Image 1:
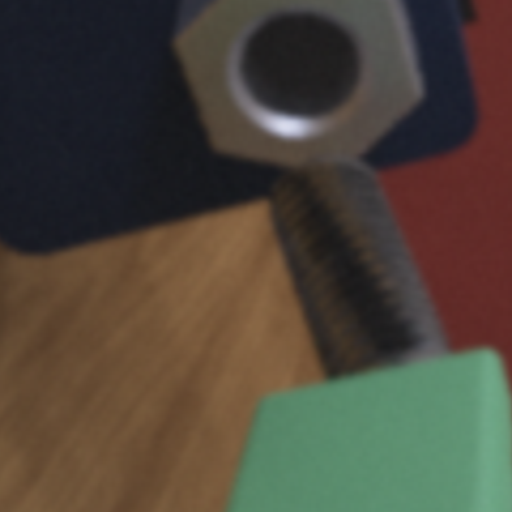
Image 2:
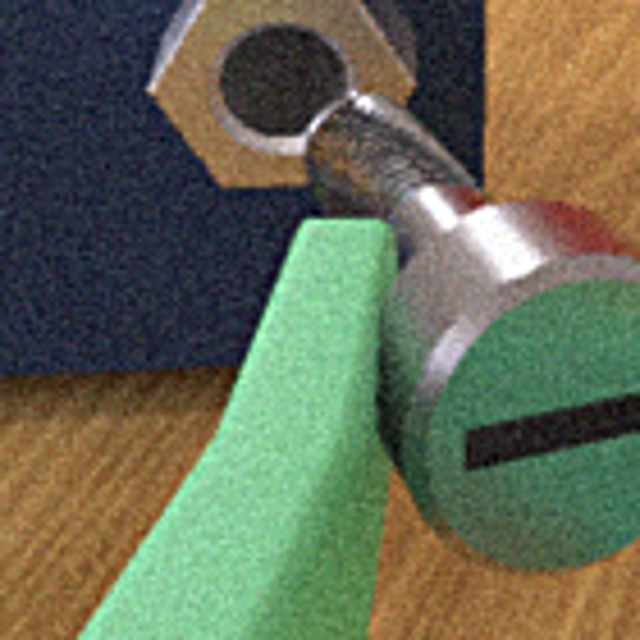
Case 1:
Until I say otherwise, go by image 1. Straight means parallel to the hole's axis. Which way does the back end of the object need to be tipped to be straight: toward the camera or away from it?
The back end needs to be tipped toward the camera.
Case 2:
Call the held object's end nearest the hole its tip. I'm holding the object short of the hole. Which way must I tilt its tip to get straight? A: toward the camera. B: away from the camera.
B
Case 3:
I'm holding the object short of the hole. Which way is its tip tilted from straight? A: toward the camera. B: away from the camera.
A
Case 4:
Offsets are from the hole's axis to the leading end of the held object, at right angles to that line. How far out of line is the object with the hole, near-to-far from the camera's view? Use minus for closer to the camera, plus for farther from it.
+7.9 mm
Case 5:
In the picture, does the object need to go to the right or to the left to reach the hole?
It needs to go to the left.
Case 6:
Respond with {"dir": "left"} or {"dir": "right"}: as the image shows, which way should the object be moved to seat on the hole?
{"dir": "left"}
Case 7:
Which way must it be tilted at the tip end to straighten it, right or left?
right
